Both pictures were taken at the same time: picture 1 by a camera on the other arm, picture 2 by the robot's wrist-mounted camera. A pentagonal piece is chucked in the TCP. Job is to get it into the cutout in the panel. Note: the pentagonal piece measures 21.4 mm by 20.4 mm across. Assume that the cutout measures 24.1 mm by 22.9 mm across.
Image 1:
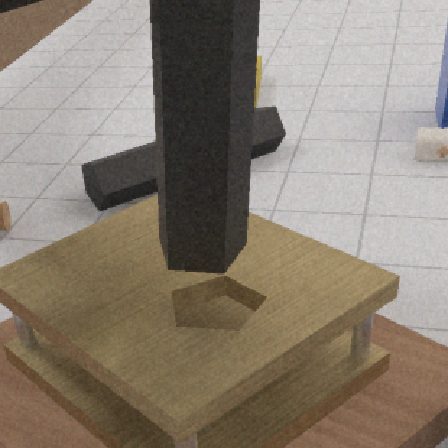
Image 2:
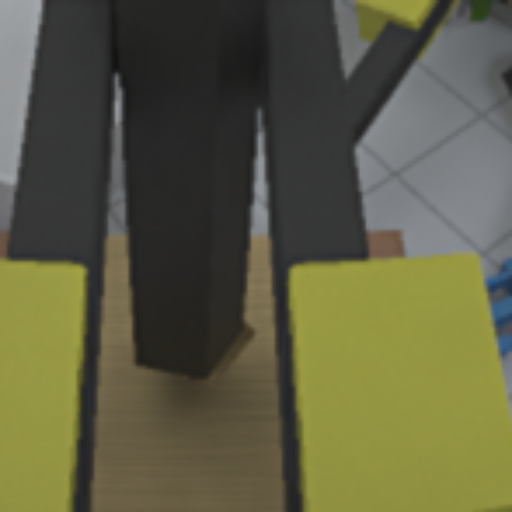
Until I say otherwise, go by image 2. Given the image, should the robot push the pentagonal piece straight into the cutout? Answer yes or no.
No. Tilt the pentagonal piece's back end 6° closer to the camera, pivoting on its lower end. Turn it 4° clockwise, as seen from its back end. Move the pentagonal piece 1.9 mm right and 6.4 mm farther from the camera. Then push it straight in.
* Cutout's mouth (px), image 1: (215, 303)
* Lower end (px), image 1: (200, 249)
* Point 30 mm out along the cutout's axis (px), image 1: (209, 191)
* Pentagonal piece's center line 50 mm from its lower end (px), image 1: (201, 38)
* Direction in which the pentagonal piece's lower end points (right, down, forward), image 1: [0.05, 0.74, 0.67]
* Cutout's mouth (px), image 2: (192, 333)
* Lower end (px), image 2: (182, 335)
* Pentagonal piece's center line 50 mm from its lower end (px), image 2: (183, 163)
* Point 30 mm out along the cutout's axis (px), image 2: (193, 259)
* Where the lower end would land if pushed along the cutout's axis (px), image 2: (182, 360)
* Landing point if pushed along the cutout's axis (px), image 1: (203, 290)
